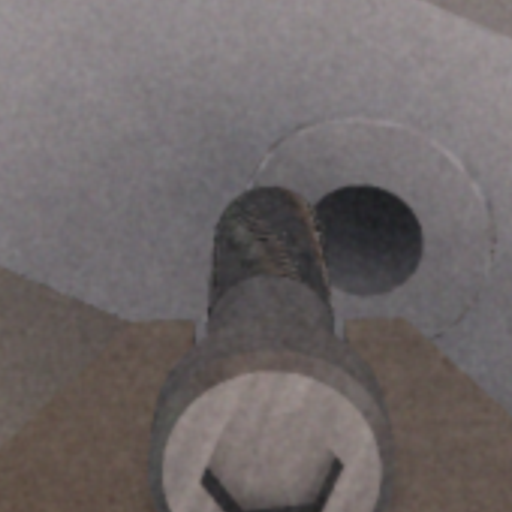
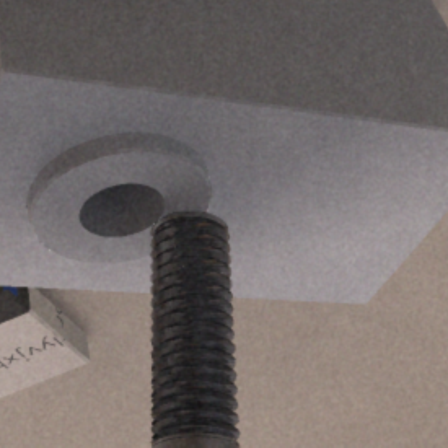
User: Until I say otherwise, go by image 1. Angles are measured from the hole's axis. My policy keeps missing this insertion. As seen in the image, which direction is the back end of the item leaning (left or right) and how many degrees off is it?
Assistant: Right, 7.5 degrees
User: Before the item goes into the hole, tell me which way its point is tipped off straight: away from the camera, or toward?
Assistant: Away
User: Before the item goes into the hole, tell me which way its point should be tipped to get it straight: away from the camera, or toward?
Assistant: Toward
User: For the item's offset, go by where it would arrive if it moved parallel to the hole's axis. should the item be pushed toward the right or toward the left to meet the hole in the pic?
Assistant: toward the right
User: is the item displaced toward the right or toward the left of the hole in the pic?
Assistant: toward the left
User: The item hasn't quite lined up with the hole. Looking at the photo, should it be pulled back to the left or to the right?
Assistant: It should be pulled back to the right.
